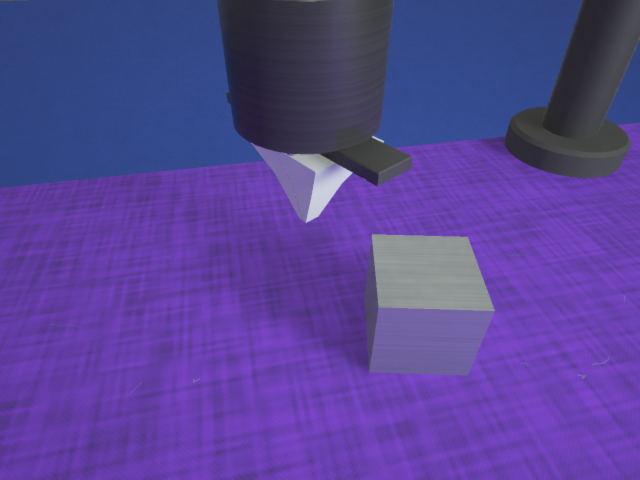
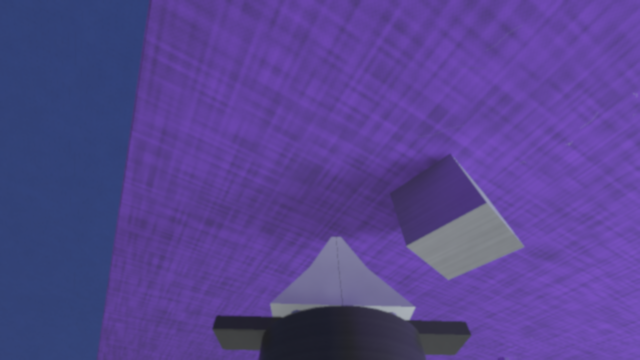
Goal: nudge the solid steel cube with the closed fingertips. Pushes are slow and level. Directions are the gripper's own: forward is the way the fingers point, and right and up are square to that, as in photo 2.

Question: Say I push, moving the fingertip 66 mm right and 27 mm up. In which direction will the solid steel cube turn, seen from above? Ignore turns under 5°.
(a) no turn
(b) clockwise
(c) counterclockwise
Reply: b
